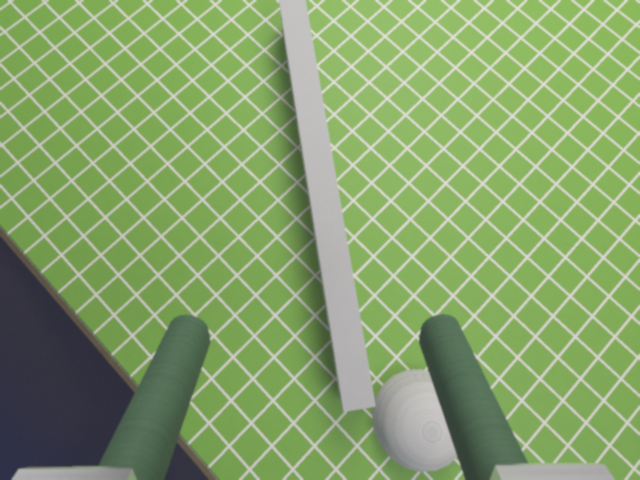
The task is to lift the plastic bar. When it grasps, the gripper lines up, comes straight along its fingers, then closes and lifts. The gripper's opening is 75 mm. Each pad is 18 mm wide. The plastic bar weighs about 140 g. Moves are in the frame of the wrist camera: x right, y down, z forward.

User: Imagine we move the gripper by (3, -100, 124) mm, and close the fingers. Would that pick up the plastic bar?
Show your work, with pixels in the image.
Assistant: Open fingertips: (267, 143) and (375, 144)
Their height above the table: 14 mm
Way in: clear.
The fingers overlap it by 30 mm from their tips.
Width at the pads: 21 mm
Once gripped, the pads press on it about 10° from head-on.
Weight: about 140 g
Center of mass: (321, 186)
The pads can hold that.
Answer: Yes

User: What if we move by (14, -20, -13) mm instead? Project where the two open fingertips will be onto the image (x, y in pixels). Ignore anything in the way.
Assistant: (241, 282) and (473, 282)

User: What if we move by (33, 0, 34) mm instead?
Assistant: (305, 314) and (471, 313)

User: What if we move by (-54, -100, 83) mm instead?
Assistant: (159, 124) and (288, 125)

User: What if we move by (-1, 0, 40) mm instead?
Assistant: (234, 311) and (395, 311)
